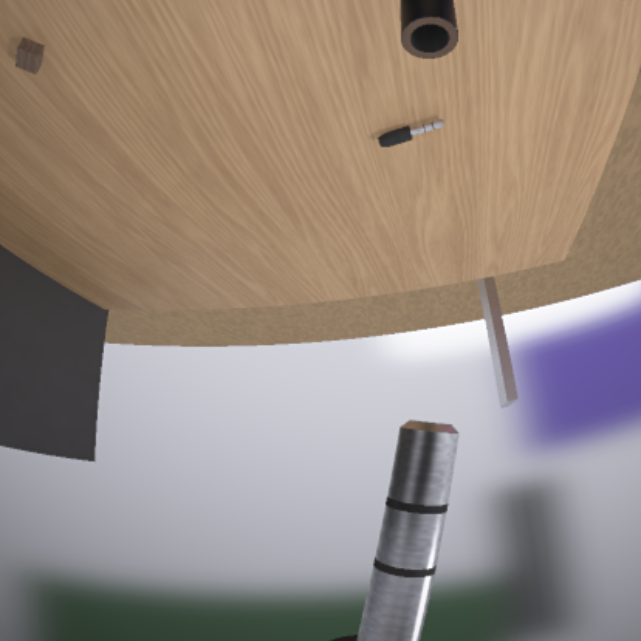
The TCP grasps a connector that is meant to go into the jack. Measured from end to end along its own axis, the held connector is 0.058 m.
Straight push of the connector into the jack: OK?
Not yet. Swing the connector's back end 8 deg right and 2 deg to the near side, pivoting on its tip. Shift the connector 2 mm right. Then guide it straight in.
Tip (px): (430, 422)
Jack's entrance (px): (429, 38)
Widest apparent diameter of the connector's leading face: 42 px
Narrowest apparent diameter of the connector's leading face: 1 px
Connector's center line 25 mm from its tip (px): (392, 623)
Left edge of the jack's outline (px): (410, 39)
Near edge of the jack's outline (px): (429, 23)
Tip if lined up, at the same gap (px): (445, 421)
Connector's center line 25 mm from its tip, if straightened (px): (426, 629)
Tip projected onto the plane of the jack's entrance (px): (420, 38)
